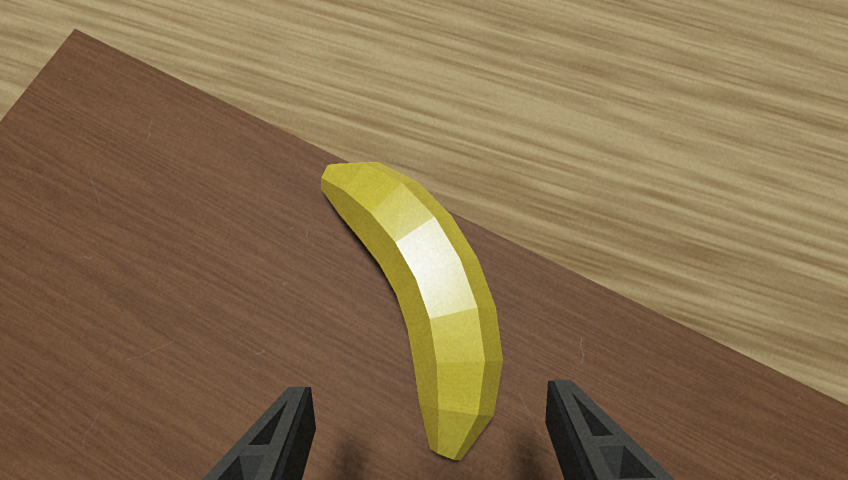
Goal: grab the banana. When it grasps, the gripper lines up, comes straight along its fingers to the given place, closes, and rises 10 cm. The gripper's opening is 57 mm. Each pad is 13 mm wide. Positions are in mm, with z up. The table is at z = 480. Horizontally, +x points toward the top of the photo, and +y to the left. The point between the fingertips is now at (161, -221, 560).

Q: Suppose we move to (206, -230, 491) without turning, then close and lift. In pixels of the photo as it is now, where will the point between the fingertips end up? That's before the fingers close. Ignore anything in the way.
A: (452, 277)

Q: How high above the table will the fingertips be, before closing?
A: 11 mm

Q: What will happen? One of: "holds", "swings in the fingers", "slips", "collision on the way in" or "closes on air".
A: holds

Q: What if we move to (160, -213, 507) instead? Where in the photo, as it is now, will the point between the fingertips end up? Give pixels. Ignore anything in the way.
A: (406, 398)

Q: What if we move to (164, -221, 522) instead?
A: (429, 386)

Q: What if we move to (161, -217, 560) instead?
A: (411, 404)

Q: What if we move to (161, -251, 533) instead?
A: (532, 399)

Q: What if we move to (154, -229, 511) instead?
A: (453, 417)

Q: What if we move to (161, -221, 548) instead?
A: (429, 402)

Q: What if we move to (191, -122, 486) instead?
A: (183, 315)
